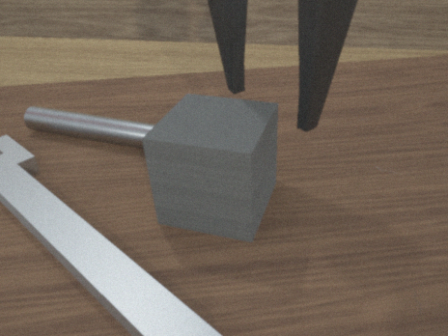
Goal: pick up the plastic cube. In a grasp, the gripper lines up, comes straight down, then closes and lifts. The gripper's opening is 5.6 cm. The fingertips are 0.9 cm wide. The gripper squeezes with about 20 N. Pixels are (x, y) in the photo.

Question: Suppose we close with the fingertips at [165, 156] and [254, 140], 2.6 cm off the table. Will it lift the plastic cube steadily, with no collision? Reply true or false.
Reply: false
